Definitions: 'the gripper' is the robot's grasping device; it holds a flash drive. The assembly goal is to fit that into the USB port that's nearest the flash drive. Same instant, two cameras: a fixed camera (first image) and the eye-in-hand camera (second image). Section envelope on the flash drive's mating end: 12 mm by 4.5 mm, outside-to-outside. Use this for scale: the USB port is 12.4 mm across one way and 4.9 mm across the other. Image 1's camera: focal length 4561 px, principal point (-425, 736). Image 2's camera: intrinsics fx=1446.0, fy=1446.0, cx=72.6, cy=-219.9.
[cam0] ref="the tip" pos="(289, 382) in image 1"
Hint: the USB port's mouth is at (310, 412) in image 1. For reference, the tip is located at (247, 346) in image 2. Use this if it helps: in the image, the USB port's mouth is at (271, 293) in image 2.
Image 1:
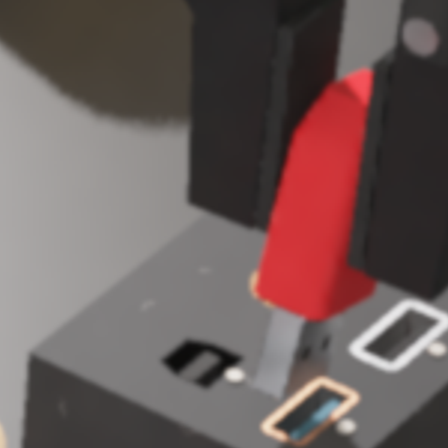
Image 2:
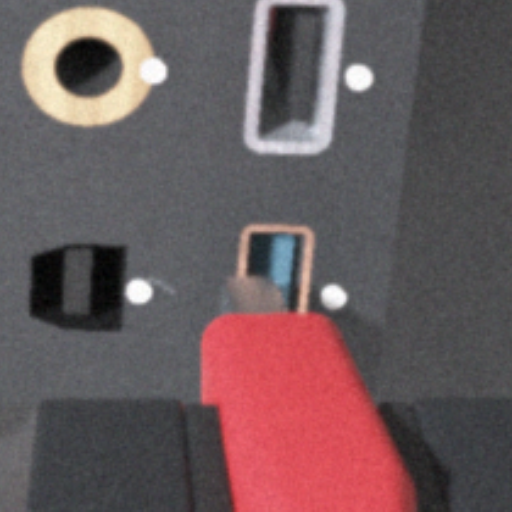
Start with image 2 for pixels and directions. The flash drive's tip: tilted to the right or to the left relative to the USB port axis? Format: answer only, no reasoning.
left

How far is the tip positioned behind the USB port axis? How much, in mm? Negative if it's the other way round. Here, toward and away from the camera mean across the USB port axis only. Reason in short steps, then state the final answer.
Image 2: tip at (247, 346), USB port at (271, 293)
Image 1: tip at (289, 382), USB port at (310, 412)
Let g be the gap along the axis, d the offset away from image 2's camera, and s the offset to the right in image 2
s ≈ -2.9 mm
In image 2 it looks 3.7 mm out along the axis: 0.62 g + 0.79 d + 0.01 s = 3.7
In image 1 it looks 3.3 mm out along the axis: 0.8 g - 0.58 d - 0.15 s = 3.3
Solving: g = 4.5 mm, d = 1.2 mm
=> 1.2

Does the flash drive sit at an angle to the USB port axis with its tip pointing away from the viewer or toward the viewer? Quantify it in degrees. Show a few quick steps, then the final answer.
If it were straight, the flash drive would be seen about 40° from end-on
It's seen about 25° from end-on
Its tail end leans 40 - 25 = 15° toward the viewer, so its tip points away from the viewer
=> away, 15°

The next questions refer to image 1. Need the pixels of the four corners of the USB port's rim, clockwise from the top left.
(266, 427), (320, 381), (353, 396), (299, 443)

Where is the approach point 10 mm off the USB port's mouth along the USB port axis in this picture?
(318, 347)

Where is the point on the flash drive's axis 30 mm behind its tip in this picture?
(349, 161)

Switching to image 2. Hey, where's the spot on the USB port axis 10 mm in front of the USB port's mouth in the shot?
(289, 375)

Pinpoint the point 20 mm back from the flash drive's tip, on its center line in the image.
(288, 474)

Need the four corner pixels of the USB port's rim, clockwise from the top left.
(248, 230), (307, 232), (294, 354), (237, 352)

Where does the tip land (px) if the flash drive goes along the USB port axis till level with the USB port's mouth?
(241, 310)

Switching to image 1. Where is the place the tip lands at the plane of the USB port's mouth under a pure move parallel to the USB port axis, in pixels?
(285, 411)

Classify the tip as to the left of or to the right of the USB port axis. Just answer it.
left

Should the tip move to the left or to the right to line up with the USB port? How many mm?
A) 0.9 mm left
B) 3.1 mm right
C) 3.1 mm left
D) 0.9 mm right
B
